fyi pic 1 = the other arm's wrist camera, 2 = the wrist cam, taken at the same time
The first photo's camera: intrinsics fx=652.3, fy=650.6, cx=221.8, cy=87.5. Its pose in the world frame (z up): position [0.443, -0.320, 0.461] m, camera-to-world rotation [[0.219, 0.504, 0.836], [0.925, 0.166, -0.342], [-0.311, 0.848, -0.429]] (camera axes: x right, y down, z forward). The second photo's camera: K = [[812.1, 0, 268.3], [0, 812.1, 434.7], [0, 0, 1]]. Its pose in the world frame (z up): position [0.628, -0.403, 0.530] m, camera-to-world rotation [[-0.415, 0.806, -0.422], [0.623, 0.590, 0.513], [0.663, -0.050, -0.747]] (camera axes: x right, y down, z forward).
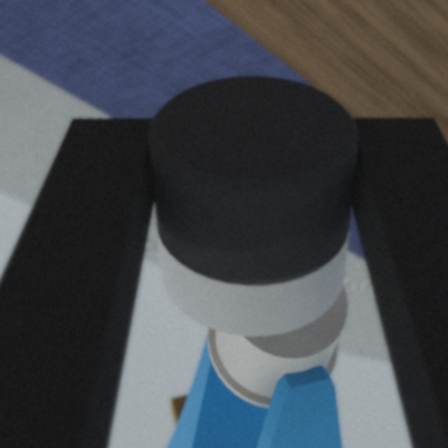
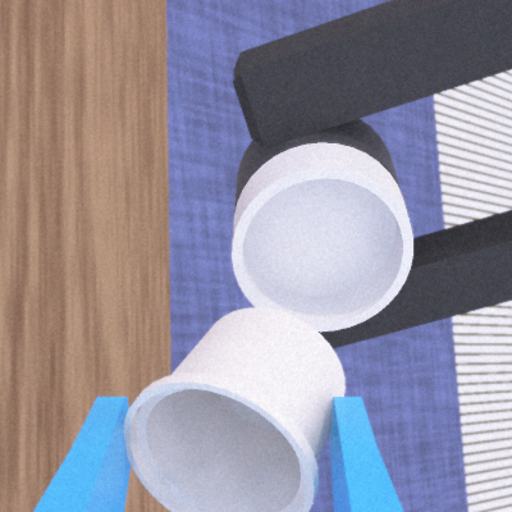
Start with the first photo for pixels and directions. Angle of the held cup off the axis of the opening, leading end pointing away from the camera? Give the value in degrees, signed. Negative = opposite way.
-19.3
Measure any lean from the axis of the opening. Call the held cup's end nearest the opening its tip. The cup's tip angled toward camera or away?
toward
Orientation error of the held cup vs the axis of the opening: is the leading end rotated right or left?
right
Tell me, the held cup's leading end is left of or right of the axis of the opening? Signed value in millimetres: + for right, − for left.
6.2
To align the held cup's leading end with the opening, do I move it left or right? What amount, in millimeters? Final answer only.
left, 6.2 mm
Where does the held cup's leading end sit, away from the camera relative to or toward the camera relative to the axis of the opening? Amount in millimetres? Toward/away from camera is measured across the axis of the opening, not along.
away, 11.1 mm
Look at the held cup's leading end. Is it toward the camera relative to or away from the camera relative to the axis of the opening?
away
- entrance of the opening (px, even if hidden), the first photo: [252, 262]
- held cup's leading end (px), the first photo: [287, 296]
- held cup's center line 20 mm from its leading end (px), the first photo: [273, 336]
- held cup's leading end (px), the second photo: [272, 373]
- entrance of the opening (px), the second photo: [322, 255]
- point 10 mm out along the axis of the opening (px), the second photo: [325, 287]
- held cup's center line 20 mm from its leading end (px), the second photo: [221, 457]
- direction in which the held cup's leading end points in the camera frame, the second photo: [0.35, -0.62, 0.70]
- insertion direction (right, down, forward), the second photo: [0.00, -0.66, 0.75]
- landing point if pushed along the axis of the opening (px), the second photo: [272, 307]
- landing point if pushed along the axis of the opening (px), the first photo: [290, 218]
